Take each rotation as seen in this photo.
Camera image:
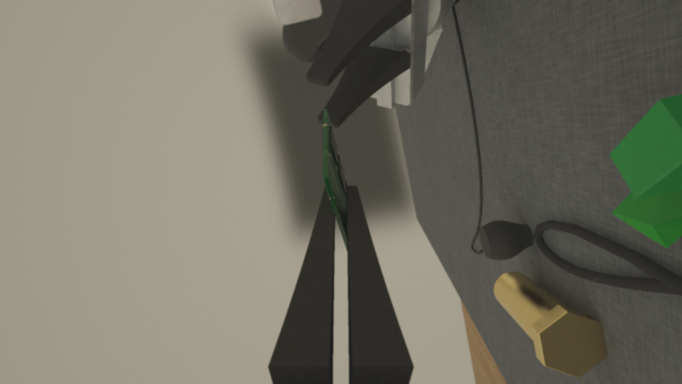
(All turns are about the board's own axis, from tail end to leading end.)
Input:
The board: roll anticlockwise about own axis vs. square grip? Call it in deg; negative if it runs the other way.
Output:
13
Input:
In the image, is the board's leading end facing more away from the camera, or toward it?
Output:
Away
